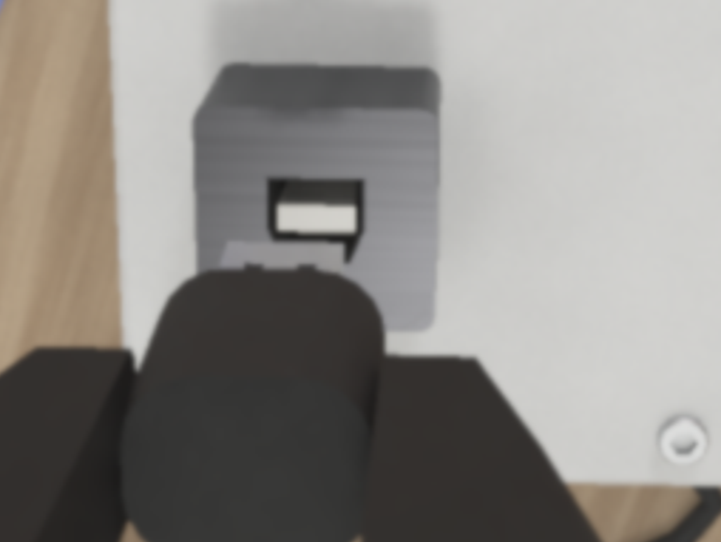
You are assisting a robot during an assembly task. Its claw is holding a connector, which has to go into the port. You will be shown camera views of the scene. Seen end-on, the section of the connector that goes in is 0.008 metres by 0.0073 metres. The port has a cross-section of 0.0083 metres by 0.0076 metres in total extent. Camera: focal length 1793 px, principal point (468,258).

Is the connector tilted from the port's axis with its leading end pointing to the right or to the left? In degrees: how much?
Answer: Left, 1°
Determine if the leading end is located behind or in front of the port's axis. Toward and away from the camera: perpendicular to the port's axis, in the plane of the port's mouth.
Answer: In front
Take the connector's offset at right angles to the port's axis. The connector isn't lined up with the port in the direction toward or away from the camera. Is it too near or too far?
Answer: Too near
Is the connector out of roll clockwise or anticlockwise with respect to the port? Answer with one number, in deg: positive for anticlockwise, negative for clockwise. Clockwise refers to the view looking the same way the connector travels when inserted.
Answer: 0
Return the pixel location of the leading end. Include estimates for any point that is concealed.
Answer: (286,291)
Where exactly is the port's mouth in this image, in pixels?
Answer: (315,221)
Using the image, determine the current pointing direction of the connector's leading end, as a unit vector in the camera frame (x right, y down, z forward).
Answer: [-0.02, -0.32, 0.95]
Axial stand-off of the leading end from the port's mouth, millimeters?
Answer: 26.1 mm
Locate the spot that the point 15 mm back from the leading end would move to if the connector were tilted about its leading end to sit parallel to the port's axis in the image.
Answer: (263,372)
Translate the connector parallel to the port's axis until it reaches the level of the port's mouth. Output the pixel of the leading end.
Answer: (315,185)
